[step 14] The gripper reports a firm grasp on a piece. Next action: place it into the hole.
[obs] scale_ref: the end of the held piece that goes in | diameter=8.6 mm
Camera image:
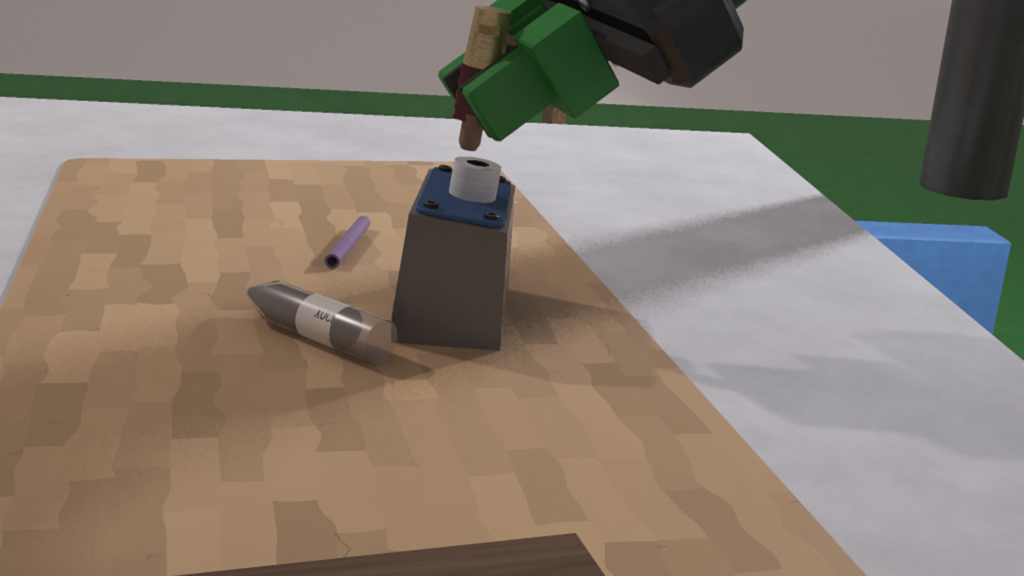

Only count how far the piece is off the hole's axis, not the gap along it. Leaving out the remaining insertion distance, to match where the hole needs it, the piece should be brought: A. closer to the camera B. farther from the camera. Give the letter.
B
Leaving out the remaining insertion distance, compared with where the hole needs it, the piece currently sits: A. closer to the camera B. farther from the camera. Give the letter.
A
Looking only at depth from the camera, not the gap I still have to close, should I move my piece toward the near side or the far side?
Toward the far side.
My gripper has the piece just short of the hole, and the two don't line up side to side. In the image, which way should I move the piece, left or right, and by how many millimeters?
Right, 4.7 mm
